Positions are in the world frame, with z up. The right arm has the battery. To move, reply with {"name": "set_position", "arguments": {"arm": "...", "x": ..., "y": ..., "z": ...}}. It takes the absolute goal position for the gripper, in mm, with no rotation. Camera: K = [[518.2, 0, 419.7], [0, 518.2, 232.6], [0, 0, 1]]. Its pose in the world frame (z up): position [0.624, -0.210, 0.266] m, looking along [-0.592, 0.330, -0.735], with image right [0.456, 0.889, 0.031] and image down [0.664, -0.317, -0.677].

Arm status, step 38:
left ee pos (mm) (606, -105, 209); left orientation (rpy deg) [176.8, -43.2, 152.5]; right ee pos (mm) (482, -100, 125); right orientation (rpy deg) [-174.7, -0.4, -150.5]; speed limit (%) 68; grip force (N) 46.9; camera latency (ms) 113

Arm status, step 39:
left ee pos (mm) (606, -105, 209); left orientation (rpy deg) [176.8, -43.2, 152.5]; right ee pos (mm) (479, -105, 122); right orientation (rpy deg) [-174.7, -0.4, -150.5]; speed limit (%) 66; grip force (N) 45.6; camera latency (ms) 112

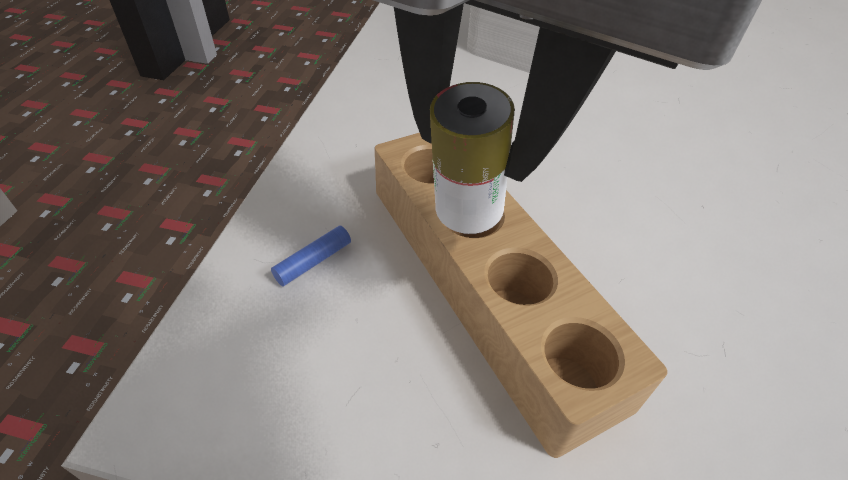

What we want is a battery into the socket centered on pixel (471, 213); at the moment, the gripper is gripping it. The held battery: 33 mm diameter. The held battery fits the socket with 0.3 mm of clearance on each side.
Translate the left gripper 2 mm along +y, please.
{"name": "set_position", "arguments": {"arm": "left", "x": 606, "y": -103, "z": 209}}

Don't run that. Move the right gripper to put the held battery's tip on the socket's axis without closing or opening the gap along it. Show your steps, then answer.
Now at (479, -105, 122)
Move by (-21, 18, 0)
x: 479 - 21 = 458
y: -105 + 18 = -87
z: 122 + 0 = 122
Answer: {"name": "set_position", "arguments": {"arm": "right", "x": 458, "y": -87, "z": 122}}
